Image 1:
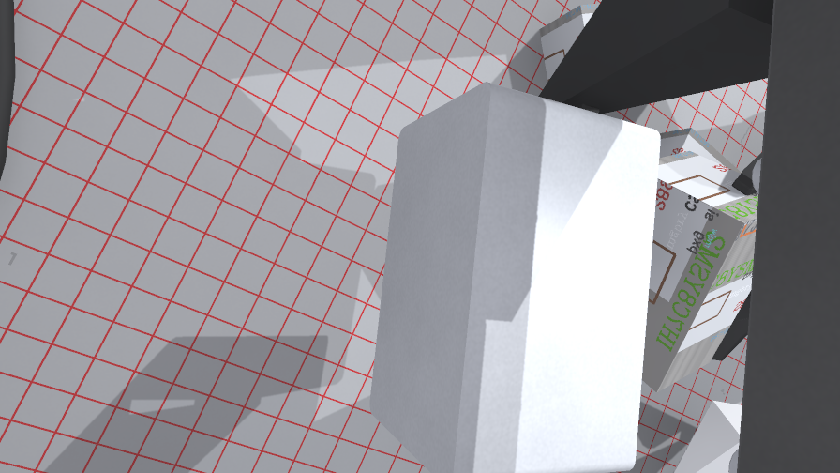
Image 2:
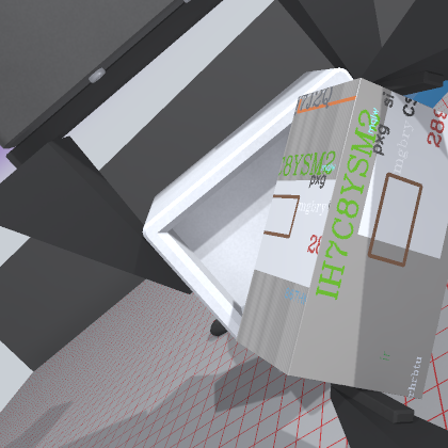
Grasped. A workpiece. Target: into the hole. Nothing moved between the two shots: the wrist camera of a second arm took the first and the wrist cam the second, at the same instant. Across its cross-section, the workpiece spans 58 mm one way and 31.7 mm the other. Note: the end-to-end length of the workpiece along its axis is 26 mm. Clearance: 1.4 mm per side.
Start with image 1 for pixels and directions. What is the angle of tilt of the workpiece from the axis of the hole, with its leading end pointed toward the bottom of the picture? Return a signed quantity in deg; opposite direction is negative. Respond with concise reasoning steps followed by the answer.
Leading end at [644, 282]
20 mm back along its center line: [688, 264]
If it were straight, that would be at [694, 288]
The difference has a component of 23.0 px toward the top of the picture
At about 3.39 px/mm, that's 23.0 / 3.39 = 6.8 mm
Its rear end leans asin(6.8 / 20) = 20° that way, so its leading end points toward the bottom of the picture
Answer: 20
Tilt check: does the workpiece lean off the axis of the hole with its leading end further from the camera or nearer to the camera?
Nearer
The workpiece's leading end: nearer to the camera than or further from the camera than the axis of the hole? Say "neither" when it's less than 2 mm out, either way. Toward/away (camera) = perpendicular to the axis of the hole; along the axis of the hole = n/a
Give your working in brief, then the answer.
Image 1: leading end at [644, 282], hole at [576, 291]
Image 2: leading end at [325, 232], hole at [288, 211]
Let g be the gap along the axis, d the offset away from image 1's camera, and s the offset downward in image 1
s ≈ -4.0 mm
In image 1 it looks 17.8 mm out along the axis: 0.75 g - 0.66 d - 0.01 s = 17.8
In image 2 it looks 9.2 mm out along the axis: 0.27 g + 0.96 d + 0.04 s = 9.2
Solving: g = 25.9 mm, d = 2.5 mm
Answer: Further
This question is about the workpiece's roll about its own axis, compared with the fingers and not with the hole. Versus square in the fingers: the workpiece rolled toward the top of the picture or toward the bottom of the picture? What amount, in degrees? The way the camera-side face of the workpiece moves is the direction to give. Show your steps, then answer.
Across its leading end, its midline runs from [601, 252] to [694, 318]
Square in the fingers, that would run from [604, 245] to [690, 325]
So it's rolled about 9° toward the top of the picture
Answer: 9° up
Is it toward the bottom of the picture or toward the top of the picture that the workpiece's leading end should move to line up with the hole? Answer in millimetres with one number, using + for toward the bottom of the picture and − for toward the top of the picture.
4.0
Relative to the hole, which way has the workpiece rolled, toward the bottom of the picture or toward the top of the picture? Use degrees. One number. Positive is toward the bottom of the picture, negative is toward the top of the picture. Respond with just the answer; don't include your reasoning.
33
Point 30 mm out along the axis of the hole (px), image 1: [661, 299]
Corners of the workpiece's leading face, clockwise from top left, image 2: [298, 96], [403, 137], [351, 363], [235, 340]
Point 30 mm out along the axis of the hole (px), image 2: [309, 239]
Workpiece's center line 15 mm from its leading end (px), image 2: [361, 237]
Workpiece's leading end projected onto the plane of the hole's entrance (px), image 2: [305, 209]
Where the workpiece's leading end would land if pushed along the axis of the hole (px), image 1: [570, 274]
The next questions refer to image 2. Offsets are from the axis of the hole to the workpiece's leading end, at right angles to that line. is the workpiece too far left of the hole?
no
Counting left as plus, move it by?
4.8 mm
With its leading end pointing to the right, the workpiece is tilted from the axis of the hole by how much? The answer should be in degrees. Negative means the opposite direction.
-18
